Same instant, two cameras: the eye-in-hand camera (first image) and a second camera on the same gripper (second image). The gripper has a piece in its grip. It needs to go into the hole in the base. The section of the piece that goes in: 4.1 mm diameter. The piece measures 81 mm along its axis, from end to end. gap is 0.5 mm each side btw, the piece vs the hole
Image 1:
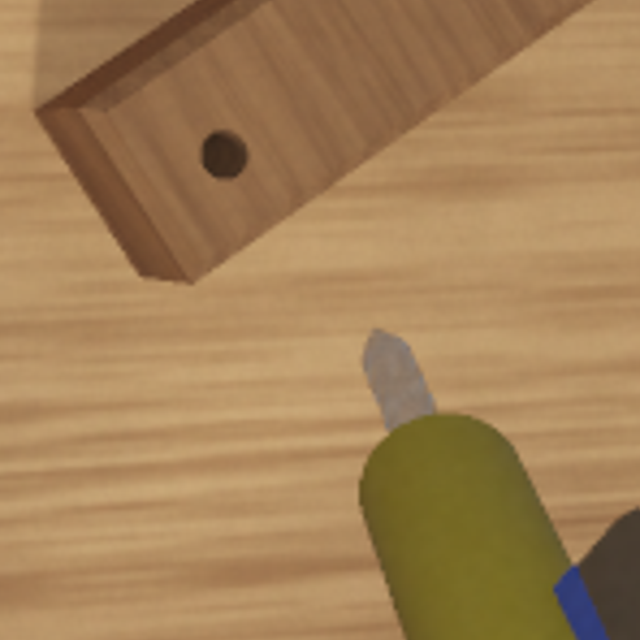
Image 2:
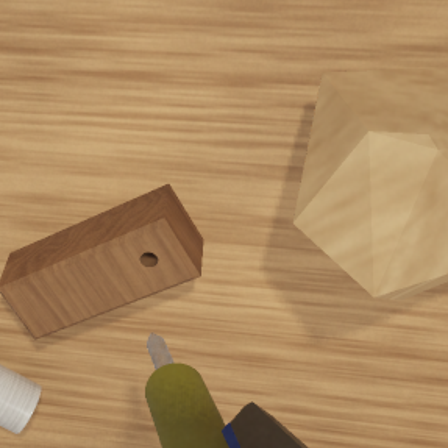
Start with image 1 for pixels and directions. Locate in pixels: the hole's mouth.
[224, 155]
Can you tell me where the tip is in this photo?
[375, 330]
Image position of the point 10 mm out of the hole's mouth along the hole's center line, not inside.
[256, 154]
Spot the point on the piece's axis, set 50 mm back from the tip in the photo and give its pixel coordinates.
[499, 625]
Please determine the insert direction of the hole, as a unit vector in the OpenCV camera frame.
[-0.22, 0.04, 0.98]
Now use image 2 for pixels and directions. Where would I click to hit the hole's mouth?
[149, 259]
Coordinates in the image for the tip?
[151, 333]
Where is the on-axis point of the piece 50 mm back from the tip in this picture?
[194, 439]
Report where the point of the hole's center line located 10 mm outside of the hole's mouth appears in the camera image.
[145, 280]
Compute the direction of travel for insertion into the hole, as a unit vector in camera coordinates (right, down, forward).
[0.21, -0.54, 0.82]
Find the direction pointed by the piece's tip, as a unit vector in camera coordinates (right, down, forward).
[-0.01, -0.27, 0.96]
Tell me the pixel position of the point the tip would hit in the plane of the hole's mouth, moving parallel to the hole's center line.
[167, 217]
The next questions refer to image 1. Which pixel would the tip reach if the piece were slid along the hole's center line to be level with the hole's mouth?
[189, 300]
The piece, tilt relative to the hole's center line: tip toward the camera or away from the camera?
Away
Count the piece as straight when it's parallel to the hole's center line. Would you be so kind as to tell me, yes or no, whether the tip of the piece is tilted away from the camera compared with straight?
Yes
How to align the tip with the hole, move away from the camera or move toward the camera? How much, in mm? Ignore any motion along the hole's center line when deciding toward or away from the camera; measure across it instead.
Away, 3 mm
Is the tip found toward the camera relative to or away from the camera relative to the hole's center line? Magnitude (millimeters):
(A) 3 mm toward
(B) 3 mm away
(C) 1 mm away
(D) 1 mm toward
A
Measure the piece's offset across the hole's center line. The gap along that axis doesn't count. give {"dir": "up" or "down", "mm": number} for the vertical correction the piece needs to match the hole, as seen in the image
{"dir": "up", "mm": 15}
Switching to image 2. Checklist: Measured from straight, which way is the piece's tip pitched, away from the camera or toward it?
The tip is pitched 19° away from the camera.
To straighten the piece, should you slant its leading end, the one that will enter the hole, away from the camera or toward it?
toward
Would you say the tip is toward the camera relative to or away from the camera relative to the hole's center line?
Toward
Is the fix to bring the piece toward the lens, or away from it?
Away from the lens, 15 mm.
